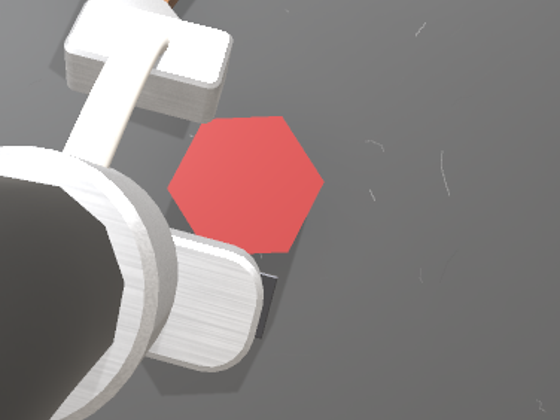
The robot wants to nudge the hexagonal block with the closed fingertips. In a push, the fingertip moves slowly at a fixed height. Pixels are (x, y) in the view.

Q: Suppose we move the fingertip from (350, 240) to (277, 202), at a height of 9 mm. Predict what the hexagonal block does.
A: It slides along with almost no turn.
